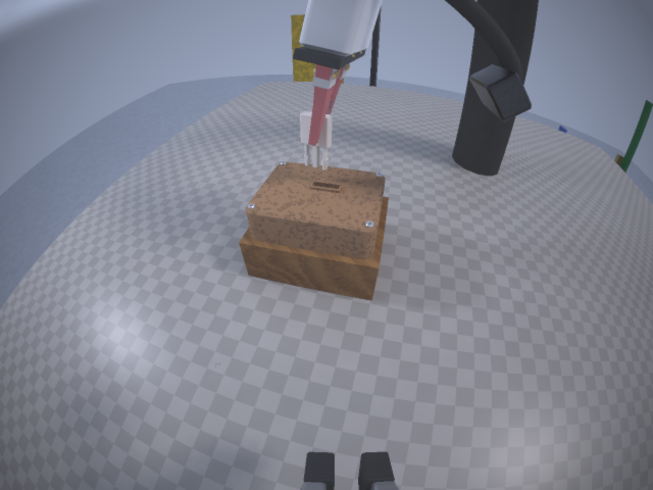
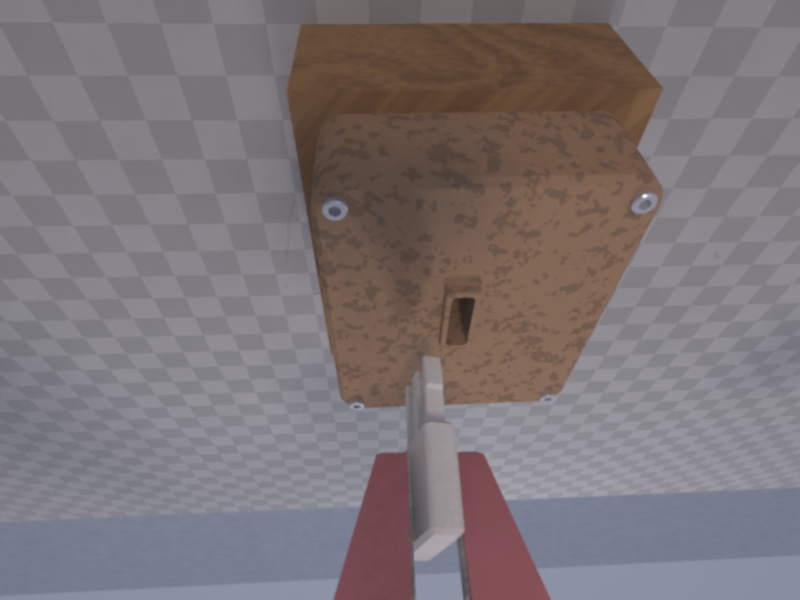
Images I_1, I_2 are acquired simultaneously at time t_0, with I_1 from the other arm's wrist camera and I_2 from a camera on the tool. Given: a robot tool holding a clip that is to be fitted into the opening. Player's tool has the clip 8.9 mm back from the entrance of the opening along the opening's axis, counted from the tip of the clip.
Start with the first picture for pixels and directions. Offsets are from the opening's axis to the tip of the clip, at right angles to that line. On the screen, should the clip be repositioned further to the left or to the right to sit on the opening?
It should be repositioned further to the right.
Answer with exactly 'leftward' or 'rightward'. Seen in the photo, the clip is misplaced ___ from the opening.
leftward
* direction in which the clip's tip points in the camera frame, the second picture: [-0.01, -0.76, 0.65]
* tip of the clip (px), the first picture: (316, 166)
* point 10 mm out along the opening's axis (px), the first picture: (326, 173)
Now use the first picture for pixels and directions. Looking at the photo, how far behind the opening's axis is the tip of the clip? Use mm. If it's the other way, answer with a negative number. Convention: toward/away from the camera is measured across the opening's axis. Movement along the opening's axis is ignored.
12.4
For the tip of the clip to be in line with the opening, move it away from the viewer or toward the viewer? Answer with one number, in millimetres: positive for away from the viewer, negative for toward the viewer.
-12.4
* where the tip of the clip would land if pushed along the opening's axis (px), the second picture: (419, 346)
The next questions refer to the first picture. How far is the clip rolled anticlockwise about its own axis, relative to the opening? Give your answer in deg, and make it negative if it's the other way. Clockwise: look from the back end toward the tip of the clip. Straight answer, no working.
-15
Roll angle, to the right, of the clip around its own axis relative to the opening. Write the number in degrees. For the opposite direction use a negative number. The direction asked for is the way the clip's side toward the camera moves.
-15
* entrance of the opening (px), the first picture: (326, 185)
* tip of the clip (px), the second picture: (422, 374)
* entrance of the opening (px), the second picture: (459, 323)
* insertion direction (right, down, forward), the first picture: [0.00, 0.71, 0.70]
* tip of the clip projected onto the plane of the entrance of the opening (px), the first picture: (316, 176)
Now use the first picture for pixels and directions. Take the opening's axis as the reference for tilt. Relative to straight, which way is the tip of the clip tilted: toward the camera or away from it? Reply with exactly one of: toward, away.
toward
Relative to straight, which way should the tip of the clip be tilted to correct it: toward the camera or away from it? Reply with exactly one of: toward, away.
away
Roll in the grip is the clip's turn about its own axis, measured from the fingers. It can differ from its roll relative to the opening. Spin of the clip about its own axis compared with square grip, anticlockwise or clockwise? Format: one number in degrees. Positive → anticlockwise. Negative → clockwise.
-15
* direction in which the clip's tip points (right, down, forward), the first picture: [-0.01, 0.74, 0.68]
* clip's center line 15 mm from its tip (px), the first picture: (316, 148)
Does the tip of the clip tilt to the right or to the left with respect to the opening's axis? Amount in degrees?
left, 1 degree
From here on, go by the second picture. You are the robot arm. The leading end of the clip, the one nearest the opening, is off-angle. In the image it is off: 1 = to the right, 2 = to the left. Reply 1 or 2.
1
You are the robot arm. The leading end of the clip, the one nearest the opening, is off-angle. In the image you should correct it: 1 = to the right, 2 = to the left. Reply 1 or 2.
2
